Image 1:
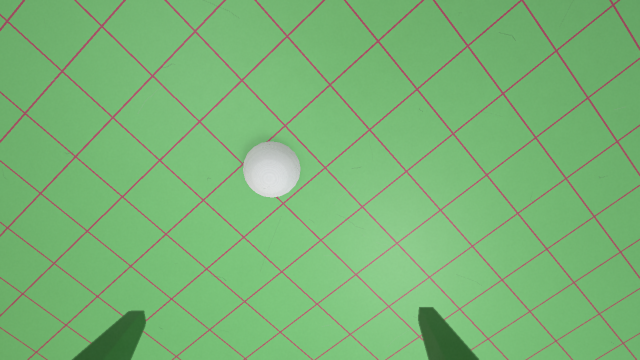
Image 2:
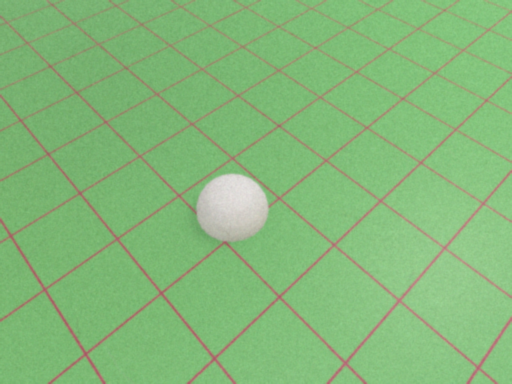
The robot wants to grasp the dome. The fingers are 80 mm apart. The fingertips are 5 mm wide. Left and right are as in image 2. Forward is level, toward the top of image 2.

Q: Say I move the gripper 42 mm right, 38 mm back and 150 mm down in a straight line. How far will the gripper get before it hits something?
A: All the way
